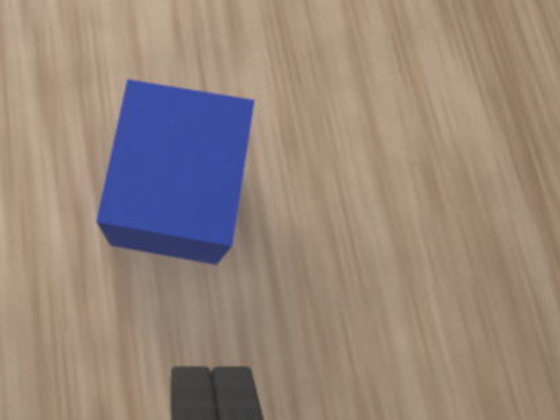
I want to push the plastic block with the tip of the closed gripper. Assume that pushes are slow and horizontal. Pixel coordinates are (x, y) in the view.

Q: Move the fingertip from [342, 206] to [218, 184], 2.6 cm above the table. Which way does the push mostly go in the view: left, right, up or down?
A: left

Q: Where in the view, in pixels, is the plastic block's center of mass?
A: [175, 179]

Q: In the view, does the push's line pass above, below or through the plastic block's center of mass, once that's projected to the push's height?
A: Through it

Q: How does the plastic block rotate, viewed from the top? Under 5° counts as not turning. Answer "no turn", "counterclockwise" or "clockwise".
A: no turn
